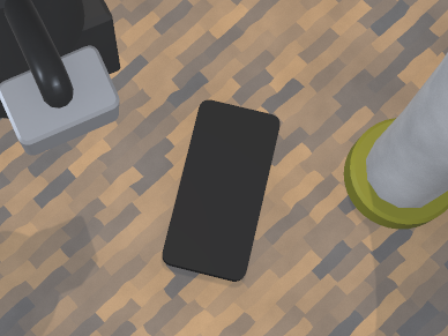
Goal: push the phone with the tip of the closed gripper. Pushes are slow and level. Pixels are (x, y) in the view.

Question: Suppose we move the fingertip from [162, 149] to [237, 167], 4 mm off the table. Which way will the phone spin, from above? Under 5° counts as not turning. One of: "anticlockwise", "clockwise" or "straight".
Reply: clockwise
